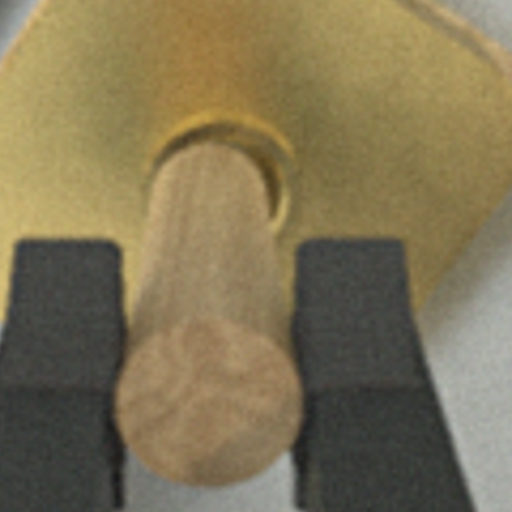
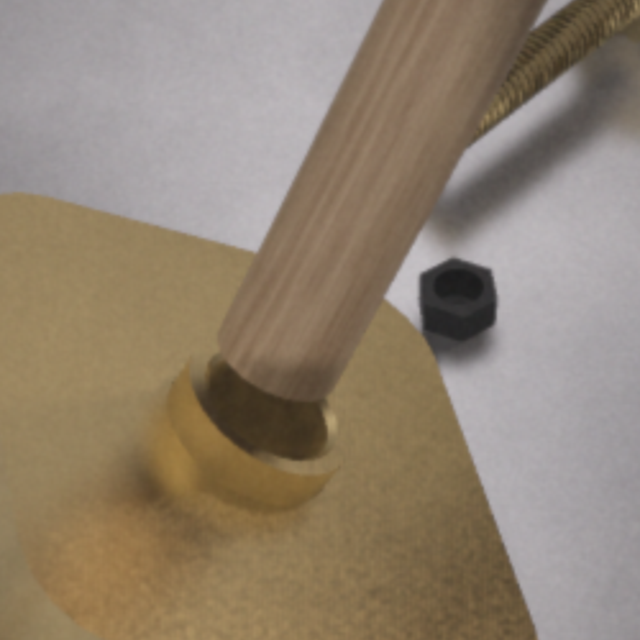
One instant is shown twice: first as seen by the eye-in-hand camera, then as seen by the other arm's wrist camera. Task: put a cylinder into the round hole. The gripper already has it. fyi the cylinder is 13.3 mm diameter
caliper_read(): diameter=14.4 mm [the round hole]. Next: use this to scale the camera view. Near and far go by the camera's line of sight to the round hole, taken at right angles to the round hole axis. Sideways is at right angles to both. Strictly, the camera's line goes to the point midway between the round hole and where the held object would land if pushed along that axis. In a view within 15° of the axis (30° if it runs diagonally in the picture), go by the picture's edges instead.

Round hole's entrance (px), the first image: (222, 197)
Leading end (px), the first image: (209, 198)
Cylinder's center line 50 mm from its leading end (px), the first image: (209, 320)
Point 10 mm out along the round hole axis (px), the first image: (223, 226)
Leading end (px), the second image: (277, 358)
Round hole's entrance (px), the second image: (272, 403)
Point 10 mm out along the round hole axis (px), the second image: (320, 338)
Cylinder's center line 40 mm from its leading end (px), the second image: (451, 24)
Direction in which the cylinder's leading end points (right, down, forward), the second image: [-0.39, 0.72, 0.57]
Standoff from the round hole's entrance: 6 mm
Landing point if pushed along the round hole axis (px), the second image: (250, 394)
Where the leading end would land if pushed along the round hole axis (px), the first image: (209, 183)
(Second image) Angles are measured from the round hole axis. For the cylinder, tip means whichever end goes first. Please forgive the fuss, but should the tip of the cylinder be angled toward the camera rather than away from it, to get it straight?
No
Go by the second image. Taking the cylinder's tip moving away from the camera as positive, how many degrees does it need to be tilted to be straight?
3°
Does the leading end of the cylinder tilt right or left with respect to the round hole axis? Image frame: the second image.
Right
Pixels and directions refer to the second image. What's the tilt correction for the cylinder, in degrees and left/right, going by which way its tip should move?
7° left
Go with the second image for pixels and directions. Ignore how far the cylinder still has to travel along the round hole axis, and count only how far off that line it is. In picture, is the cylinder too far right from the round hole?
No
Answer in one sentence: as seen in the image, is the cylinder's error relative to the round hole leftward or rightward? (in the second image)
Its error is leftward.
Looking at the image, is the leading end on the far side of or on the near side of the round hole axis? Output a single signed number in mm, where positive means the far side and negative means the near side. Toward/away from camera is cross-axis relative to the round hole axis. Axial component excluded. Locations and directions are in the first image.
-2
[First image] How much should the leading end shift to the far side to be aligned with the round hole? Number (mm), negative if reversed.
2
